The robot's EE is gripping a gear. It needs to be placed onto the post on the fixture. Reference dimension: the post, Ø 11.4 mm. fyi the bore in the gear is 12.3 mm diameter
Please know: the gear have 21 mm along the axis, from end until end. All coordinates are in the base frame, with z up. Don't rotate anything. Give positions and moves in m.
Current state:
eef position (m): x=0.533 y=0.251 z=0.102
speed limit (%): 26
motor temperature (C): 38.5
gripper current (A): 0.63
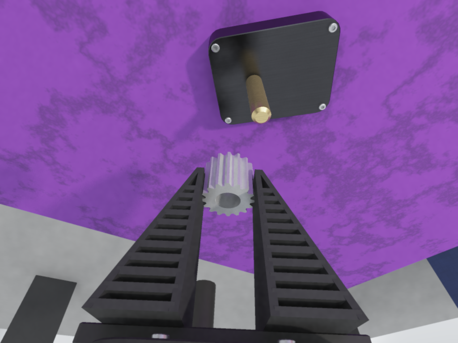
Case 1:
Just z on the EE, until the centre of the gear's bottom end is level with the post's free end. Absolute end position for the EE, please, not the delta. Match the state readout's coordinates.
x=0.533 y=0.251 z=0.075
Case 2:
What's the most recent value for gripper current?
0.63 A
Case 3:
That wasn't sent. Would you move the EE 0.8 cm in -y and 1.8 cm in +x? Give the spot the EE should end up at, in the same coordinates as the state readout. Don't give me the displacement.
x=0.551 y=0.243 z=0.102
